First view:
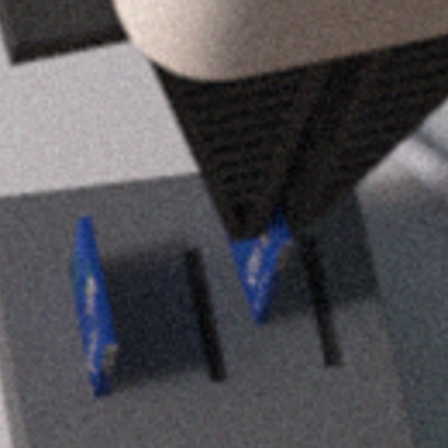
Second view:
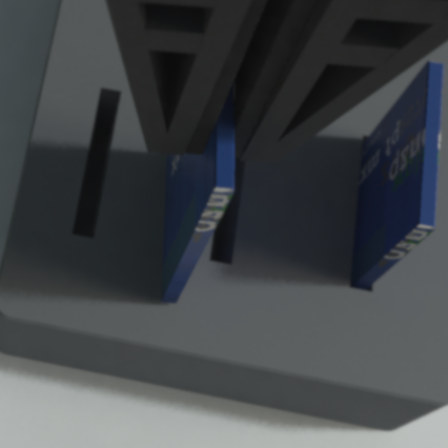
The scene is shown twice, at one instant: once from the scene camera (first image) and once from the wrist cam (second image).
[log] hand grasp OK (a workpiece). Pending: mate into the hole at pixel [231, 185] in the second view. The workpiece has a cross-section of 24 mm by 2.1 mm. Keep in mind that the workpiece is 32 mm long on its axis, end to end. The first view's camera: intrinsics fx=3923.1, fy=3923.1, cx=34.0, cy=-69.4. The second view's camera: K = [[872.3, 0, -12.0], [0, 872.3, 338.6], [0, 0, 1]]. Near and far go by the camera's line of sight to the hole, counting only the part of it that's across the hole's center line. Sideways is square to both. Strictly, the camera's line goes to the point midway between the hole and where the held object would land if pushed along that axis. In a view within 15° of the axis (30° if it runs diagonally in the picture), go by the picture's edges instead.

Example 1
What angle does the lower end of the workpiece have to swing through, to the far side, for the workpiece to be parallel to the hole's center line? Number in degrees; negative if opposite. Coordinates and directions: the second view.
1
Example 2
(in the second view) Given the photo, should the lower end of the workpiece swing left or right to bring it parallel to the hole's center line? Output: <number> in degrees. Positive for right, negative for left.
-1
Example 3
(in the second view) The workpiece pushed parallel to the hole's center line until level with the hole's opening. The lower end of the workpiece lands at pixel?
(170, 227)
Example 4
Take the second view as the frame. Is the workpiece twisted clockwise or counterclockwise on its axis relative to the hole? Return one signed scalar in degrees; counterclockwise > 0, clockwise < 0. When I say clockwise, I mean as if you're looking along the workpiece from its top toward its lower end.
6
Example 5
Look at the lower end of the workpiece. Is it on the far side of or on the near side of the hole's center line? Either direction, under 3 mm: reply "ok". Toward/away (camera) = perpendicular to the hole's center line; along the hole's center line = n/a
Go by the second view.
near side
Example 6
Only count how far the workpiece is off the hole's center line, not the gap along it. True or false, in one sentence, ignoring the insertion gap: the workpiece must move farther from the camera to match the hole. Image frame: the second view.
True, it must move farther from the camera.
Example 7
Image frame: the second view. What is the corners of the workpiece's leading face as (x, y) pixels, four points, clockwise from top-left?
(166, 153), (180, 154), (175, 304), (160, 302)
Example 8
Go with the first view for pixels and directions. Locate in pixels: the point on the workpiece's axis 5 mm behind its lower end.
(244, 250)
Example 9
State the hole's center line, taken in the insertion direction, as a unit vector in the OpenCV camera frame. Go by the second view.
[0.00, 0.31, 0.95]
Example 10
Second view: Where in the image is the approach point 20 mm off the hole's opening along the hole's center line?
(274, 109)
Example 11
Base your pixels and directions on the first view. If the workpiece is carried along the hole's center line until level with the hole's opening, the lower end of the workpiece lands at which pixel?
(240, 263)
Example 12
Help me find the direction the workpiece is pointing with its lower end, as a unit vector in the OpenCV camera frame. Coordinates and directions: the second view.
[0.01, 0.33, 0.94]
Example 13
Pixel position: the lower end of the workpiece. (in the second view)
(171, 226)
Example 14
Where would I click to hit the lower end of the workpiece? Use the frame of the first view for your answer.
(240, 262)
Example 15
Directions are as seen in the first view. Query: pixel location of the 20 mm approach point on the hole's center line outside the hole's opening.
(216, 262)
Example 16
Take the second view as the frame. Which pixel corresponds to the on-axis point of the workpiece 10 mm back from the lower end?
(185, 192)
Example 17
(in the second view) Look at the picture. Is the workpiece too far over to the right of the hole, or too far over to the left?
left
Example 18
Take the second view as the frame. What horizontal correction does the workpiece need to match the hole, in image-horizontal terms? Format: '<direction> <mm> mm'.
right 5.0 mm
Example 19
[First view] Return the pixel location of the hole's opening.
(205, 314)
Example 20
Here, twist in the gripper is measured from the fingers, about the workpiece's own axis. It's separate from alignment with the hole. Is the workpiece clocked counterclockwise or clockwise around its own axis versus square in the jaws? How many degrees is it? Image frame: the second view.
0 degrees
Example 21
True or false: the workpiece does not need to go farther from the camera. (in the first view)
True
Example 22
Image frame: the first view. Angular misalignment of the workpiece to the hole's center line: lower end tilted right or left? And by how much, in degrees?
1 degree left
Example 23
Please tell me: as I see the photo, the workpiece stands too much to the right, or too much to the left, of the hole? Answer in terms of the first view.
Too much to the right
